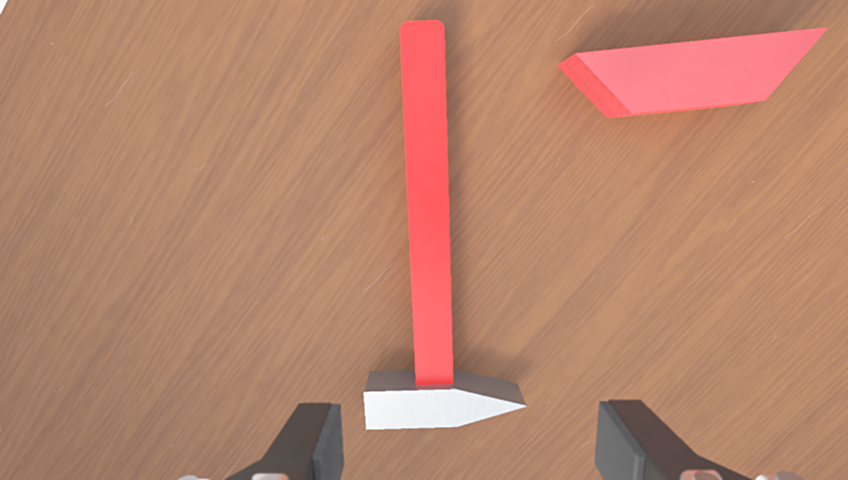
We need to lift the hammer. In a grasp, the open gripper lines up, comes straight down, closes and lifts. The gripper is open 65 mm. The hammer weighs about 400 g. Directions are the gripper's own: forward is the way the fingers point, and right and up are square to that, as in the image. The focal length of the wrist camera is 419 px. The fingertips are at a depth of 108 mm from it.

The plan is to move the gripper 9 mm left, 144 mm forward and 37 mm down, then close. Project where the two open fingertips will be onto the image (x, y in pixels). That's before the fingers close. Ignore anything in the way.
(377, 331) and (483, 330)

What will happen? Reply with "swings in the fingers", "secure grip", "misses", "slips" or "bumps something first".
secure grip
